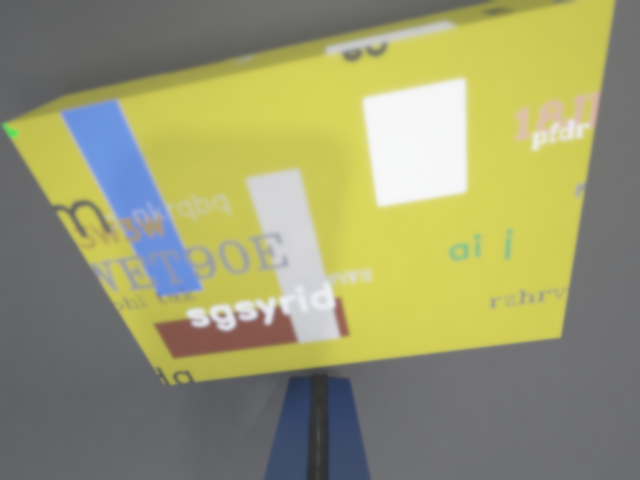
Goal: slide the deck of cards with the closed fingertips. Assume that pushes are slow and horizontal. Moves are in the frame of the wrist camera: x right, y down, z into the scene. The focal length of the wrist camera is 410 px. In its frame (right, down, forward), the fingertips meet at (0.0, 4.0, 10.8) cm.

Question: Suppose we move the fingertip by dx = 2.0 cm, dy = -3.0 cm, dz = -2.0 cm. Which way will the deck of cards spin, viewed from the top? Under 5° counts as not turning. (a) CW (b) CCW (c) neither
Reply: b
